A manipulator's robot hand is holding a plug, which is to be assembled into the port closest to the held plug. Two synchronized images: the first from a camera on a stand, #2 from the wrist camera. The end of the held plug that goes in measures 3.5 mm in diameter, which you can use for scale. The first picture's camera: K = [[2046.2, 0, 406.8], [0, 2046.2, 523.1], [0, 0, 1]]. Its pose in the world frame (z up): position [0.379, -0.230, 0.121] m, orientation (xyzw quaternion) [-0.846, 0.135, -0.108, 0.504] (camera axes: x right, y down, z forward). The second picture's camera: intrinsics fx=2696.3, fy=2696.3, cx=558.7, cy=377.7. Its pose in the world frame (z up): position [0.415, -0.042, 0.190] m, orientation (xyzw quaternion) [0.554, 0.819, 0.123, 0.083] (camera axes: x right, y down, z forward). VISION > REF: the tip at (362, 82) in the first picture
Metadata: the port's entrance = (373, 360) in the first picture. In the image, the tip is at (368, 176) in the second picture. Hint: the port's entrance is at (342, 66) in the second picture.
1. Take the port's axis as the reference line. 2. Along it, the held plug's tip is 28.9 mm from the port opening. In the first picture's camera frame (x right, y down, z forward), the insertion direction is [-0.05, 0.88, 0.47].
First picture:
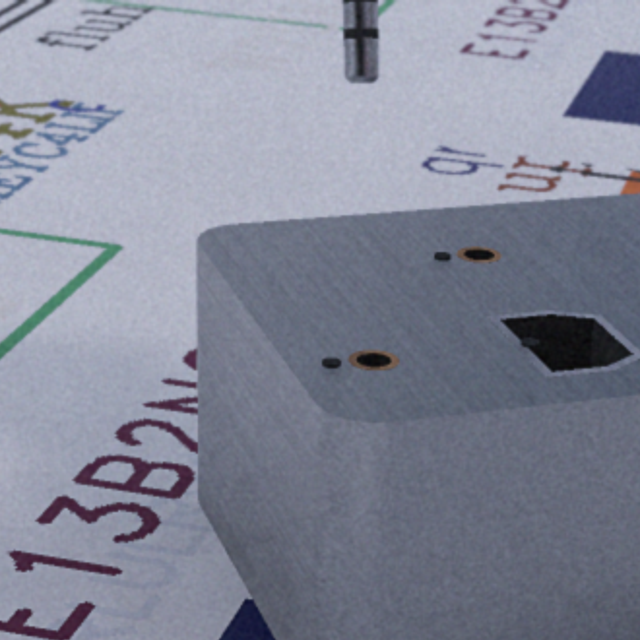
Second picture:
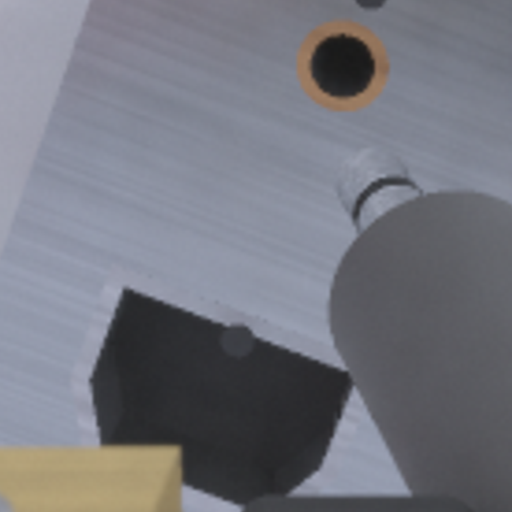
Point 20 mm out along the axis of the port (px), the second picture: (312, 138)
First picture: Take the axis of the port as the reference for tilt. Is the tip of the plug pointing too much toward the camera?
Yes
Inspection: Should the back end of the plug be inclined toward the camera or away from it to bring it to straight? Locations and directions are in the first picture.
The back end should be inclined 20° toward the camera.
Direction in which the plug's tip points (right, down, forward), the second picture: [-0.29, -0.45, 0.85]
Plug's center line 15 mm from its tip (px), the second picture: (450, 309)
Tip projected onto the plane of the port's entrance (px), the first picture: (352, 349)
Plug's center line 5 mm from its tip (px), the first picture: (360, 31)
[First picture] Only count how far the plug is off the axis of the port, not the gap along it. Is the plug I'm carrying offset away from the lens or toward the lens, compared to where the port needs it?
It's offset away from the lens.
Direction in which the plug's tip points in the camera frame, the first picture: [0.02, 0.99, 0.14]
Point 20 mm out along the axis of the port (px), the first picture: (381, 178)
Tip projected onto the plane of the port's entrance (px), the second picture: (402, 65)
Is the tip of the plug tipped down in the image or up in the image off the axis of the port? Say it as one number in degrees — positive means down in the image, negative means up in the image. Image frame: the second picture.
-10
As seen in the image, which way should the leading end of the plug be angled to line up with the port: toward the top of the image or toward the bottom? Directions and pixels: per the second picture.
bottom
